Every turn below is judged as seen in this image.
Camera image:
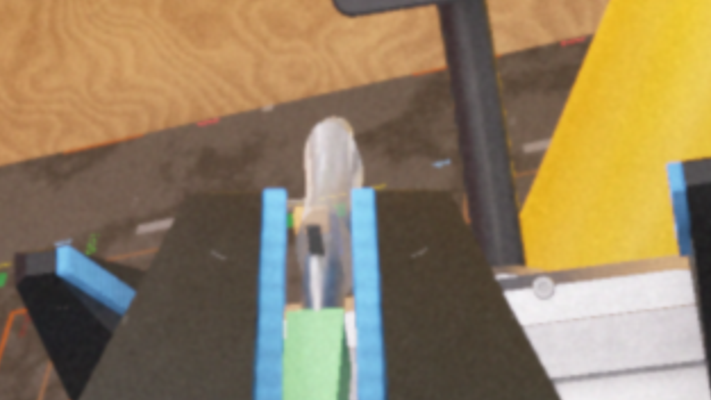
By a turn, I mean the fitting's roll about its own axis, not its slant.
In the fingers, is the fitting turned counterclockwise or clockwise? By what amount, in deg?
6° counterclockwise
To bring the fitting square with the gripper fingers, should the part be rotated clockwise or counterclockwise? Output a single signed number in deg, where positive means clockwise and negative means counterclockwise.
6
